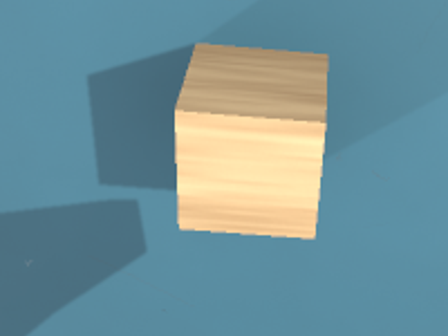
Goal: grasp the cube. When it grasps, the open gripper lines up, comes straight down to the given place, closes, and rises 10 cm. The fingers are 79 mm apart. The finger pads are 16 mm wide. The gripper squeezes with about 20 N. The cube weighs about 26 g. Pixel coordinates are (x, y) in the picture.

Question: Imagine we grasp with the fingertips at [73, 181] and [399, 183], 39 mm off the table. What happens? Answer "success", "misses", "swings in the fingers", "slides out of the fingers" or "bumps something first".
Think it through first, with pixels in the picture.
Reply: Way in: clear.
Between the pads: nothing. They close 4 mm short of it.
Answer: misses
